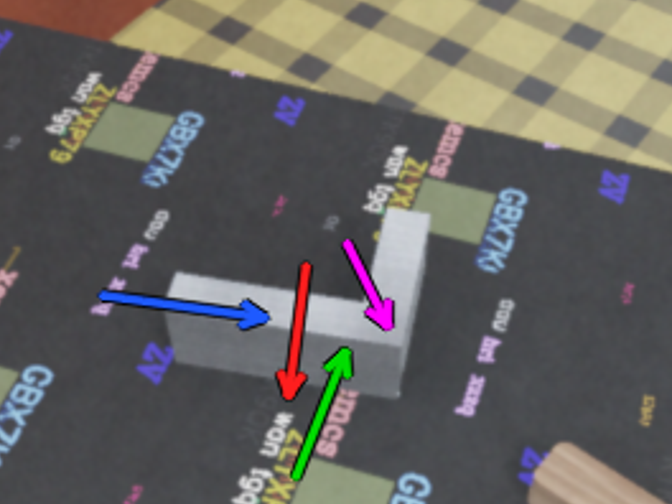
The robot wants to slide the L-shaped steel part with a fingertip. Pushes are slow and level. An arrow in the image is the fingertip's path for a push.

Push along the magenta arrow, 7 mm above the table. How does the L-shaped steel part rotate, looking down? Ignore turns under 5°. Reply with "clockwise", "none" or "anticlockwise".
clockwise
